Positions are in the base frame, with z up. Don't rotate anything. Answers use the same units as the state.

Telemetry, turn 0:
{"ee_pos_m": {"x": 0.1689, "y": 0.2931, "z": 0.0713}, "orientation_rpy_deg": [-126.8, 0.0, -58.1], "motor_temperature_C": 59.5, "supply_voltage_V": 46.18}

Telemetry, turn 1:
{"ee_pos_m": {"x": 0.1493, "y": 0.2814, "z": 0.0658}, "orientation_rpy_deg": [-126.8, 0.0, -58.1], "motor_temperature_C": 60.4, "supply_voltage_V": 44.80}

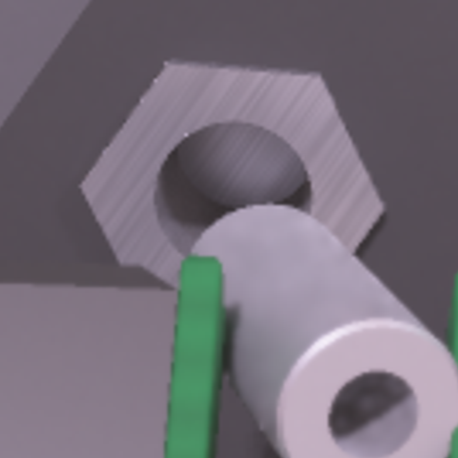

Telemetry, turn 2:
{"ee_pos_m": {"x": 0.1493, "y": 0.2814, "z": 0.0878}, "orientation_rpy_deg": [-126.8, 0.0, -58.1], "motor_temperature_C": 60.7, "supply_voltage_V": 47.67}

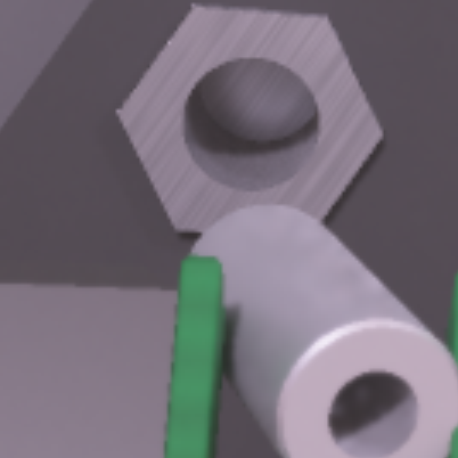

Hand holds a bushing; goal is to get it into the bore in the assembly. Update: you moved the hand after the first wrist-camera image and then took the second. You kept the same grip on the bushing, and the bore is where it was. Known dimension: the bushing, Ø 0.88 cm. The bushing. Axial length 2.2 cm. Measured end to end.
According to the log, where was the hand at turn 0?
{"x": 0.1689, "y": 0.2931, "z": 0.0713}

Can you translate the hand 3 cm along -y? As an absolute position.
{"x": 0.1493, "y": 0.2514, "z": 0.0878}
